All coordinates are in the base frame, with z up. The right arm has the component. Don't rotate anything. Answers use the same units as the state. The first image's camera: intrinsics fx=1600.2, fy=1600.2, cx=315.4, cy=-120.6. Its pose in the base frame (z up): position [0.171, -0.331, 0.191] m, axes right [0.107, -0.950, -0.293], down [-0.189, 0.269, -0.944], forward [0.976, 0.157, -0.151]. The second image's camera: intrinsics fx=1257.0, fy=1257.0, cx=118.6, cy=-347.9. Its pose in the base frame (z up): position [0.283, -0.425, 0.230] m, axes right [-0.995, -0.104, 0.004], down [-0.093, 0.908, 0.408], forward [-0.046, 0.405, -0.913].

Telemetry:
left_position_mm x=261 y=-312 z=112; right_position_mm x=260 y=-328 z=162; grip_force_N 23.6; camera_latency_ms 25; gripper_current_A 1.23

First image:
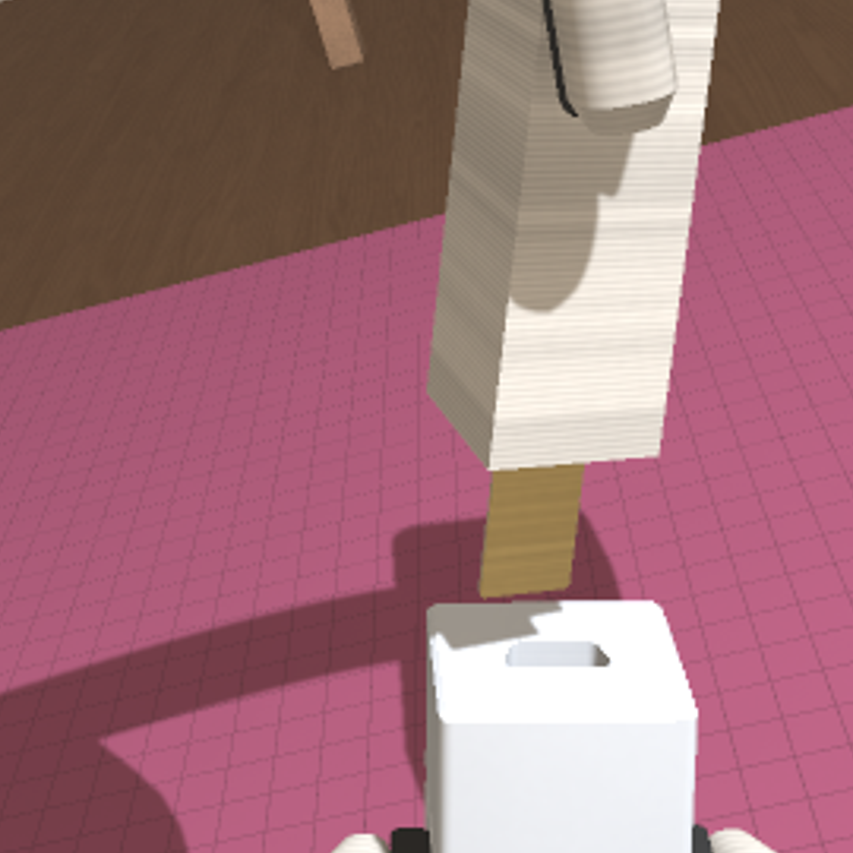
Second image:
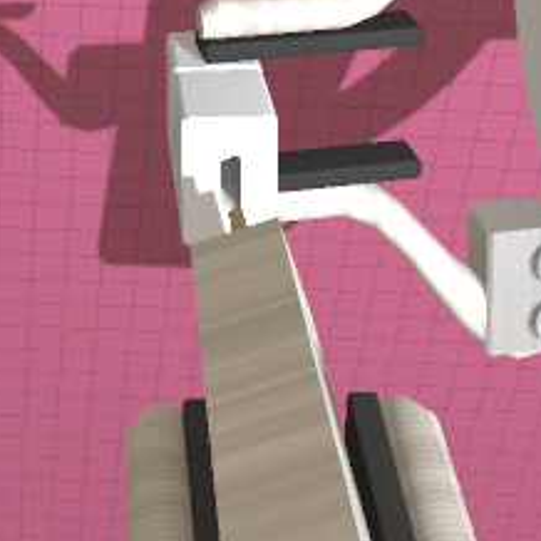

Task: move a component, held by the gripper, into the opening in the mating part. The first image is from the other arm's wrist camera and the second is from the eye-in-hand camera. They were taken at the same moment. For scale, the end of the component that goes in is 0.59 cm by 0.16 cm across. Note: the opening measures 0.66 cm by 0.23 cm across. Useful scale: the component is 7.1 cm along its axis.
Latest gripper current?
1.23 A

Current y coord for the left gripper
-312
